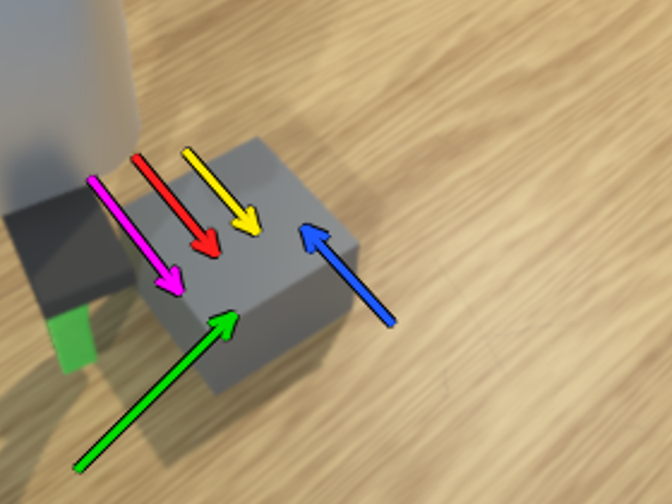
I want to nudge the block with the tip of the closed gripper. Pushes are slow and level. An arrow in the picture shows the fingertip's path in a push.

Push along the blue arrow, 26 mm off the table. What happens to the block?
It slides, and turns counterclockwise by about 30° (seen from above).
